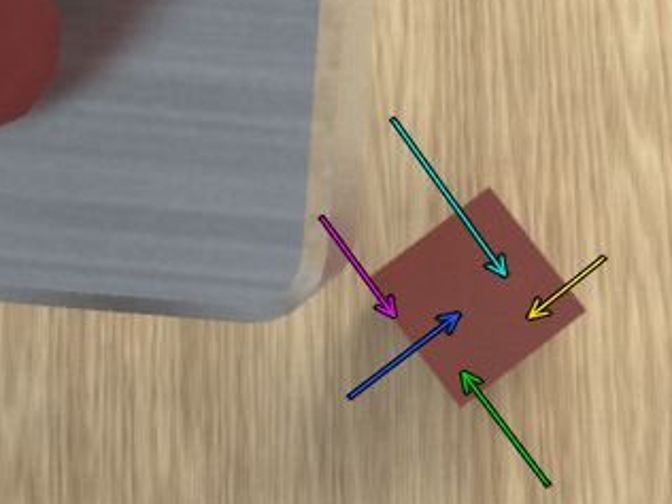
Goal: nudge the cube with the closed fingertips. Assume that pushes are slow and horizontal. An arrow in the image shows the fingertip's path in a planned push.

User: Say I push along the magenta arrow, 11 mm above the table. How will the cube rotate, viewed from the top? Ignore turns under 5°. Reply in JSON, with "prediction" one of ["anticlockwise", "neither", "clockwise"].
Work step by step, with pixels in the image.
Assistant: The push goes from [321, 217] to [393, 315].
In the image, it goes mostly down.
The center of mass is at [472, 301].
The push's line passes left of the center of mass.
Pushing down, left of the center of mass, turns it counterclockwise.
Answer: {"prediction": "anticlockwise"}
